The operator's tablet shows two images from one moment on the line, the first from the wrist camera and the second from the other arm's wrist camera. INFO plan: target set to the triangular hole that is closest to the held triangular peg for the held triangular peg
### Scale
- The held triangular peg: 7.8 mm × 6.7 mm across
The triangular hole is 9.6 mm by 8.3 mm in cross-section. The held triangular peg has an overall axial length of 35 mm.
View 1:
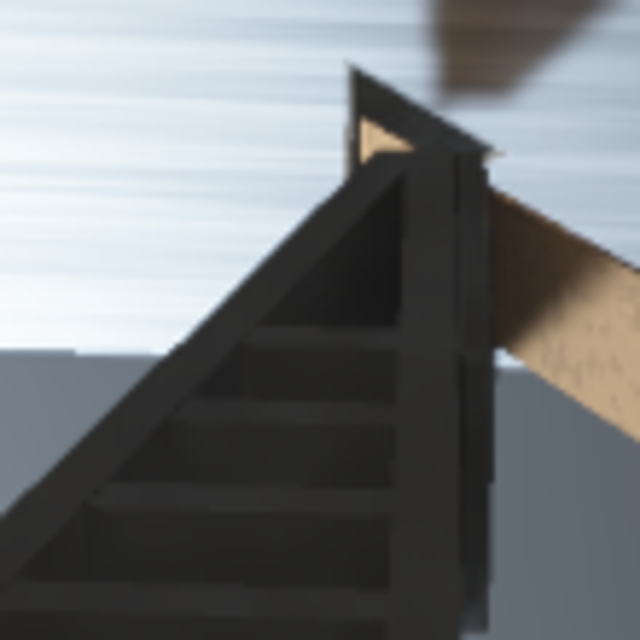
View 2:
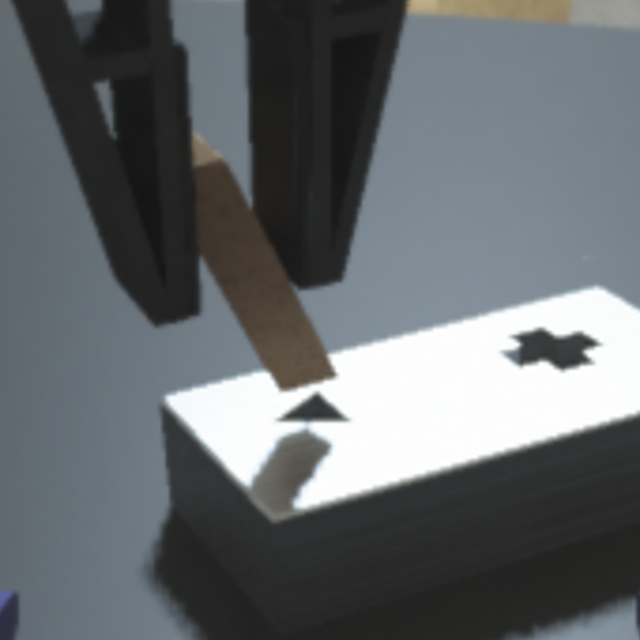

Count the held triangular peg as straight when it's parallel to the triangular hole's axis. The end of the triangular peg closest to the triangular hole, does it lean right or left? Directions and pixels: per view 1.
It leans left.
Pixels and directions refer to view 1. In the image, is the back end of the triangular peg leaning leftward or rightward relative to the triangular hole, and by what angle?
Rightward, 24°
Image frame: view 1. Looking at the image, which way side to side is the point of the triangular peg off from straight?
Left
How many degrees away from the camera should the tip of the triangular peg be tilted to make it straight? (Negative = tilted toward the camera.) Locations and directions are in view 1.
-9°
